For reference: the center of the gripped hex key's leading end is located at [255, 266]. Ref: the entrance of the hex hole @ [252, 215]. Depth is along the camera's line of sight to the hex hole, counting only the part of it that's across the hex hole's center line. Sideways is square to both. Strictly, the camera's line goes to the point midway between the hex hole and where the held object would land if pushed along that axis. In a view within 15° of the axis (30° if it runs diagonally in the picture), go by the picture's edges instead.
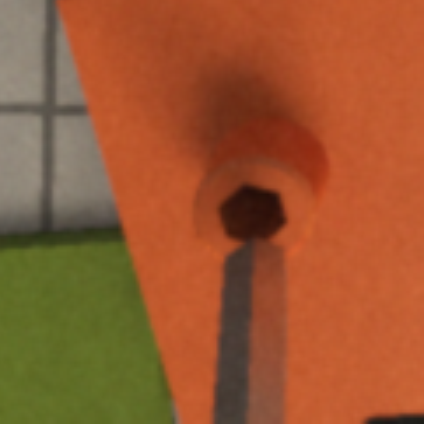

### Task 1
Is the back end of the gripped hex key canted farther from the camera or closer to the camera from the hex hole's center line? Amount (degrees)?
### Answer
closer, 7°
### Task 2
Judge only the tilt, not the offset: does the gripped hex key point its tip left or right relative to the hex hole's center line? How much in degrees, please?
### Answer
left, 9°
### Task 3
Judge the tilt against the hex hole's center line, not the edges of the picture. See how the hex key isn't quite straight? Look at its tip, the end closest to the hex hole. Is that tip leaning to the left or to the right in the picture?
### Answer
Left
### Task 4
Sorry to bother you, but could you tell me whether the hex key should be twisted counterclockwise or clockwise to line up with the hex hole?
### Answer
Counterclockwise
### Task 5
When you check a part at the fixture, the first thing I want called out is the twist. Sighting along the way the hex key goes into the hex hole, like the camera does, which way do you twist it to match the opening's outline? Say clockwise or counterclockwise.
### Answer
counterclockwise
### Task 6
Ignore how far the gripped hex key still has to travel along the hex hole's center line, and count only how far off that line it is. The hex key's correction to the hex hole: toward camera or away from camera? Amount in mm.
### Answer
Toward camera, 2.1 mm.
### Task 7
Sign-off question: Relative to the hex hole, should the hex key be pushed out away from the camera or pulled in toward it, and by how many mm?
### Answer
In toward the camera, 2.1 mm
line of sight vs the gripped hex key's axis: 29°
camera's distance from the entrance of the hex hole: 12.2 cm
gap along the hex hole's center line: 2.0 mm
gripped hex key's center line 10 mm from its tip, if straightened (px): [218, 368]
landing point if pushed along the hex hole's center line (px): [262, 247]
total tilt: 11°
